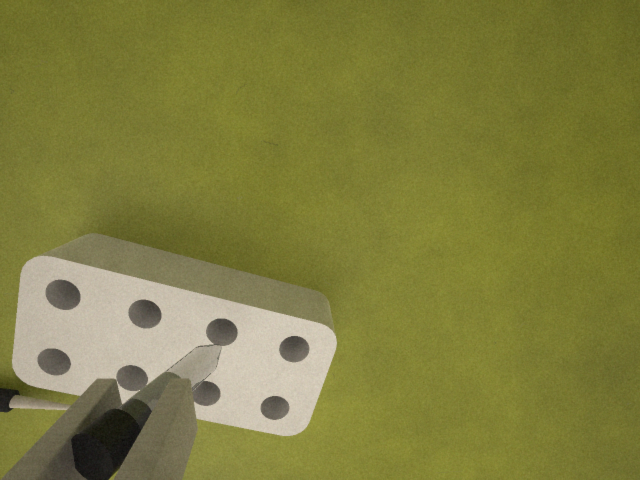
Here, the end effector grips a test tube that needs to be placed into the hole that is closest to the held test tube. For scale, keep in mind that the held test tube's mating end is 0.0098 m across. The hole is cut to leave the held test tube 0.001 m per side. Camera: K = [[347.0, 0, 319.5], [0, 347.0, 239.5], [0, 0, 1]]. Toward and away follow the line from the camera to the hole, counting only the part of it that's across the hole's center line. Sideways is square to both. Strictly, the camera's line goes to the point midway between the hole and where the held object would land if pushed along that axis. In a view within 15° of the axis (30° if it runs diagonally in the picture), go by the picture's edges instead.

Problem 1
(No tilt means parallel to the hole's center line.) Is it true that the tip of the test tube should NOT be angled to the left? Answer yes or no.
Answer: no

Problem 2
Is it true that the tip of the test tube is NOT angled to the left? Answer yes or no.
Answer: yes

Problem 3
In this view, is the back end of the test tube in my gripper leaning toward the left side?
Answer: Yes

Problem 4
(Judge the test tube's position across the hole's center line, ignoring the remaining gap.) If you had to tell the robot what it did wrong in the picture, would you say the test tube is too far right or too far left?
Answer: I'd say it's too far right.
